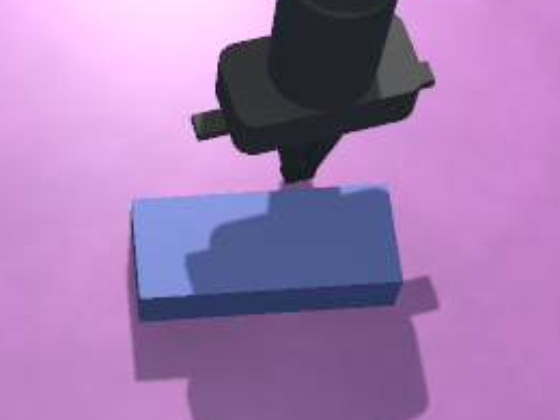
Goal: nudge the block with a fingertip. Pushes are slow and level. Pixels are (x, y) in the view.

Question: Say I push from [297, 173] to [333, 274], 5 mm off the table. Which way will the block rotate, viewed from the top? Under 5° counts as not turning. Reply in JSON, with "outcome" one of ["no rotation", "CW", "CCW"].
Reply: {"outcome": "CW"}
